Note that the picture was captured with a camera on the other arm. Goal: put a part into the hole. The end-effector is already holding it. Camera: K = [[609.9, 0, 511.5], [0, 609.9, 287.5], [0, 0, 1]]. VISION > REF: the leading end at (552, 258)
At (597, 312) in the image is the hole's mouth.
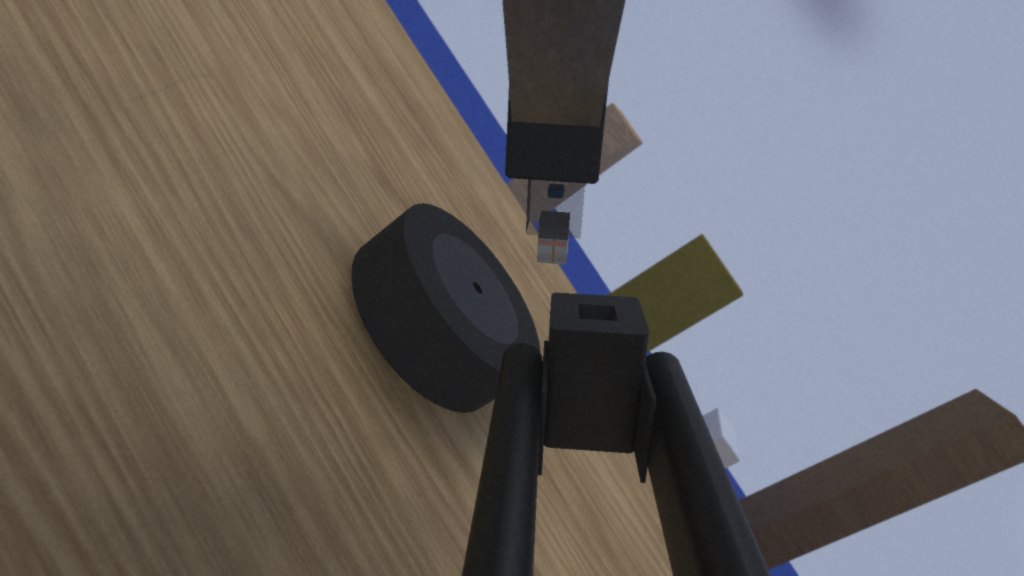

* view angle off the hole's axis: 67 deg
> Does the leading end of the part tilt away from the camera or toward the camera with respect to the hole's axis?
away
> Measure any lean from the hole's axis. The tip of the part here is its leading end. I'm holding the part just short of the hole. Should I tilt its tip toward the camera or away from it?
Toward the camera.
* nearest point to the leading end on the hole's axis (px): (598, 297)
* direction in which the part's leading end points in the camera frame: [-0.03, 0.89, 0.45]
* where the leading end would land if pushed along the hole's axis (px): (551, 270)
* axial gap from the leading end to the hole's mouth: 2.8 mm
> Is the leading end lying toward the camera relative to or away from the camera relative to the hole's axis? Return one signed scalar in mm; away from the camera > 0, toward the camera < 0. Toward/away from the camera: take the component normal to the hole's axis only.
+20.5
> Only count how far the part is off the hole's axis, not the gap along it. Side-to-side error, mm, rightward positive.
-9.5 mm
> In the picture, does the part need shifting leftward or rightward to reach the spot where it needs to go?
It needs shifting rightward.
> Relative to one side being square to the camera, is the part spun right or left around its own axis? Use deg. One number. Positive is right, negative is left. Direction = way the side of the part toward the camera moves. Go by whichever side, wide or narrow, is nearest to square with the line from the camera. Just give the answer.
-2
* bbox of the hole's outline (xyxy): [577, 303, 617, 320]
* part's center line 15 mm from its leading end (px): (556, 189)
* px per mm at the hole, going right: 5.6
